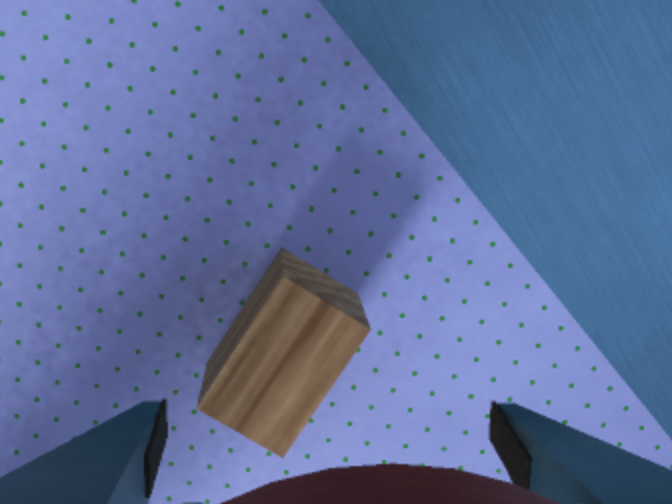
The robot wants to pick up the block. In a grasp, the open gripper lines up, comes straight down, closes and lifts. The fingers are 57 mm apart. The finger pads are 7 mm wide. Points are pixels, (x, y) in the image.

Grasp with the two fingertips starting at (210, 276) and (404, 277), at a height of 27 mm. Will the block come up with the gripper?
No
